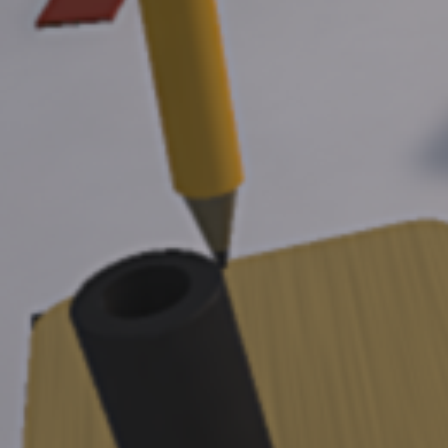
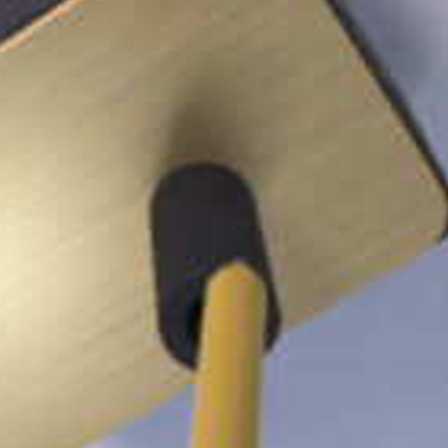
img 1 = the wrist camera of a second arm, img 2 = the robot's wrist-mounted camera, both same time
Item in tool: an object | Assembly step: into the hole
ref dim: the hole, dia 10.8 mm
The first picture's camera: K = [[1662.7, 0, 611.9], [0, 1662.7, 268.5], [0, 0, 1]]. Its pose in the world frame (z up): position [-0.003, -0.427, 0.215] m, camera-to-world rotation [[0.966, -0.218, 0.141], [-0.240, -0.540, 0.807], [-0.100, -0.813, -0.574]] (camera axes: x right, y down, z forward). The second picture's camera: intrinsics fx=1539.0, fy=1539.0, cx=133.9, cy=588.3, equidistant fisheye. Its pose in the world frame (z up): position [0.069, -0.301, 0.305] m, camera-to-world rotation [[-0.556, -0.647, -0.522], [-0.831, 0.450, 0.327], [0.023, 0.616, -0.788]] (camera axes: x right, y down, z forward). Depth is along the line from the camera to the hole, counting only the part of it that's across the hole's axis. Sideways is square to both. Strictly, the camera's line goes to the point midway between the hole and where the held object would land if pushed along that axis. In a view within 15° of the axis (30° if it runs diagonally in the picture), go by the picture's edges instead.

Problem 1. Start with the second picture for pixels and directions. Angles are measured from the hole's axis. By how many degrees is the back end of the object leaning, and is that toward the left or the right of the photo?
6°, toward the left.
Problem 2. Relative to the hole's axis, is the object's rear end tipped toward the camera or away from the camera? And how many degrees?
toward, 3 deg
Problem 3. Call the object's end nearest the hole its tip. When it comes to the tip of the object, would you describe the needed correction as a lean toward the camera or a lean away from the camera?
Toward
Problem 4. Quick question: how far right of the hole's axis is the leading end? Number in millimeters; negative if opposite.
4
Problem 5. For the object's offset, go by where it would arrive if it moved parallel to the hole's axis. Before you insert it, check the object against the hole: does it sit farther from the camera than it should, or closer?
Closer
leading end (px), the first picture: [223, 268]
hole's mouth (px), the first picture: [146, 291]
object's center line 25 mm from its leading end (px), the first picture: [187, 62]
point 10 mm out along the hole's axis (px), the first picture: [123, 221]
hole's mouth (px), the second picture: [219, 323]
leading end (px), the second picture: [238, 259]
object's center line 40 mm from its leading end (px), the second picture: [228, 399]
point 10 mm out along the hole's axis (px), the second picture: [224, 356]
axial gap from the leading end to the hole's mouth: 7 mm
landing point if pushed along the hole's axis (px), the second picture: [235, 239]
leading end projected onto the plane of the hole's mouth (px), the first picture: [236, 314]
